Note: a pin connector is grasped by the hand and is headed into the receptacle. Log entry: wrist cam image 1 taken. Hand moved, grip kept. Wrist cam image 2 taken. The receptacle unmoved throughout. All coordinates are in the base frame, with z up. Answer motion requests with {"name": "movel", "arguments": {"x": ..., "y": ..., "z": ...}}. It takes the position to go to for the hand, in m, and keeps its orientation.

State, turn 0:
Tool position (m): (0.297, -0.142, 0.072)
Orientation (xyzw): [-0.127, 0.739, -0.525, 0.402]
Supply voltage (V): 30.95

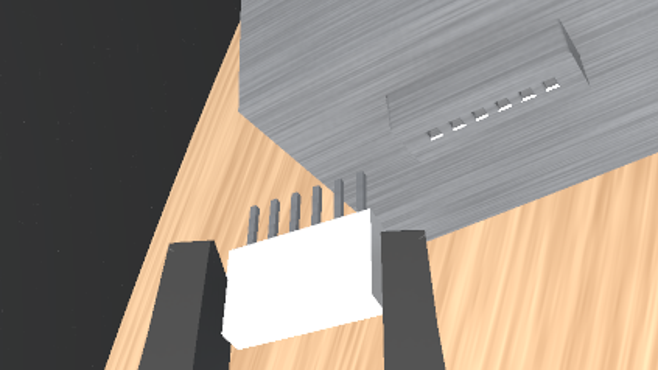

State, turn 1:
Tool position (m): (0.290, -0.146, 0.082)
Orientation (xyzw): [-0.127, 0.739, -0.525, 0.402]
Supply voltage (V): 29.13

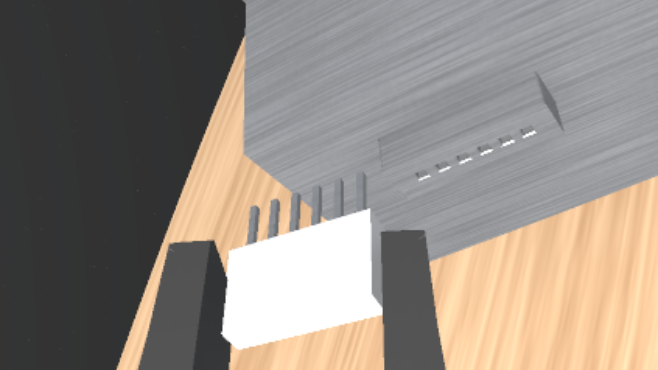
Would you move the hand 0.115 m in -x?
{"name": "movel", "arguments": {"x": 0.175, "y": -0.146, "z": 0.082}}
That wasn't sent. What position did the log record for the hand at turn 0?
(0.297, -0.142, 0.072)
